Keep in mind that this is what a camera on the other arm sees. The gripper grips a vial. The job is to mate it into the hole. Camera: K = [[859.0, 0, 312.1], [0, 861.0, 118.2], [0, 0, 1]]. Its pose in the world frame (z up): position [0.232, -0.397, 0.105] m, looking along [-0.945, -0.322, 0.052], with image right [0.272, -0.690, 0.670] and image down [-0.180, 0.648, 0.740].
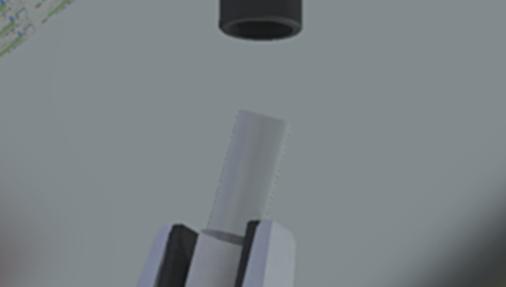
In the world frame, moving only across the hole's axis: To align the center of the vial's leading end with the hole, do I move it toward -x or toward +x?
+x
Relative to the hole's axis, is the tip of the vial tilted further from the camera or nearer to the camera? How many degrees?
11° nearer
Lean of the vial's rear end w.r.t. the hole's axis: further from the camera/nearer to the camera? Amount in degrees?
11° further
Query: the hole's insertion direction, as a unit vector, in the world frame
[0.00, -0.70, -0.72]
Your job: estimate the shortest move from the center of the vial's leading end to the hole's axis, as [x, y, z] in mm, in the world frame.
[1.2, 0.9, -0.9]
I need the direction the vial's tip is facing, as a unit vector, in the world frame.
[0.23, -0.81, -0.54]
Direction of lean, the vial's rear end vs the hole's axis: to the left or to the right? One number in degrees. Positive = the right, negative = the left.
-14
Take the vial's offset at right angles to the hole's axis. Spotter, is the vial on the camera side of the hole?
No
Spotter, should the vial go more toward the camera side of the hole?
Yes
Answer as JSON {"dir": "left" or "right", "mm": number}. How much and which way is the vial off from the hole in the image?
{"dir": "right", "mm": 1.0}
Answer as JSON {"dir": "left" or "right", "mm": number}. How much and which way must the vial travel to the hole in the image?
{"dir": "left", "mm": 1.0}
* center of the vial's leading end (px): (265, 115)
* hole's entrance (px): (260, 30)
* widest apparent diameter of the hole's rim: 66 px
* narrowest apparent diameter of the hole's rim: 19 px
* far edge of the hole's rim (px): (260, 39)
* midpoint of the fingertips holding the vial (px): (226, 228)
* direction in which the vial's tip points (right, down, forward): [0.26, -0.97, 0.01]
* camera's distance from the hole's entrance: 15.3 cm
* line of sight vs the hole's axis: 73°
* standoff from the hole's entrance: 0.0150 m
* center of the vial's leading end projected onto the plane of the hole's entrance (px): (266, 32)
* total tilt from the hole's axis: 18°
